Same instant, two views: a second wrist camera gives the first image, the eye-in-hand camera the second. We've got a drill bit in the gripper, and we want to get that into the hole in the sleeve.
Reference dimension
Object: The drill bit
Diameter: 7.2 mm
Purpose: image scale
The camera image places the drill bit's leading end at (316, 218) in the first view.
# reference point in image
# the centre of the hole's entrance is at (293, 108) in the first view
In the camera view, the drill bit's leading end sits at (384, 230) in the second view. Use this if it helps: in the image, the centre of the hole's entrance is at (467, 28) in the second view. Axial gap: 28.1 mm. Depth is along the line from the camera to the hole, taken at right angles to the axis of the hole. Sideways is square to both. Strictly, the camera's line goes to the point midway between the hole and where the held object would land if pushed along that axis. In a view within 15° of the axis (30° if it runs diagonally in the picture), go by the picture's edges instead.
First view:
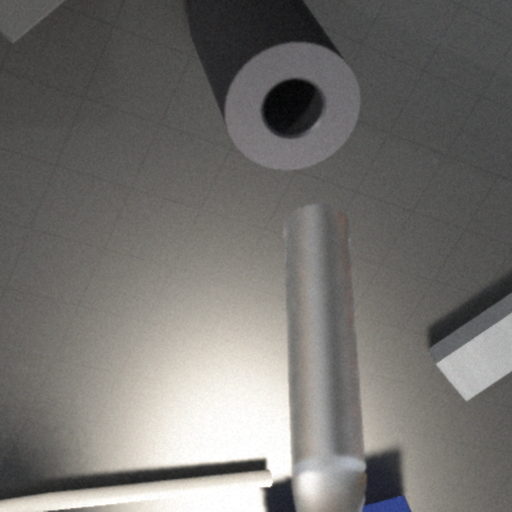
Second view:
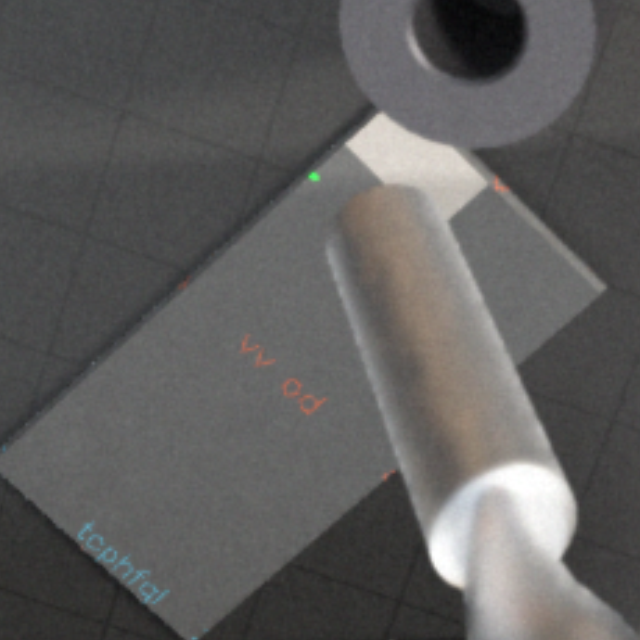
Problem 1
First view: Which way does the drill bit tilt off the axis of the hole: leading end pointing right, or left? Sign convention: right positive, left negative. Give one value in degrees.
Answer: 19
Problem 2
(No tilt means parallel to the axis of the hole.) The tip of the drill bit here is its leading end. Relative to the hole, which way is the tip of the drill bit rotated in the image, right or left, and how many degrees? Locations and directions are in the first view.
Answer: Right, 19 degrees
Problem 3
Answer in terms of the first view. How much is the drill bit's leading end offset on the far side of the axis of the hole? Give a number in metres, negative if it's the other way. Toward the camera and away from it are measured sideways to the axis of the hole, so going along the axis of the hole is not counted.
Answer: -0.0015
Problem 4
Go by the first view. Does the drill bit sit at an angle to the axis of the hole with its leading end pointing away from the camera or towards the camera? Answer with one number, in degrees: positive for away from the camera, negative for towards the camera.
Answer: -18
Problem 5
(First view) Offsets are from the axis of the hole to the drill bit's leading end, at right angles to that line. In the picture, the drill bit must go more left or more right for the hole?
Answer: More right
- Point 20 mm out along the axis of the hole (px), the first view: (331, 179)
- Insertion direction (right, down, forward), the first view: [-0.30, -0.55, 0.78]
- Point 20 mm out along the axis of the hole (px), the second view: (403, 122)
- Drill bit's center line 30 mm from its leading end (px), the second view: (507, 537)
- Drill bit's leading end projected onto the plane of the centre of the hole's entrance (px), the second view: (476, 79)
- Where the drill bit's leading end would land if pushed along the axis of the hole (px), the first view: (265, 111)
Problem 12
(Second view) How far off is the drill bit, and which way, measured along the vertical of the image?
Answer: 4.0 mm toward the bottom
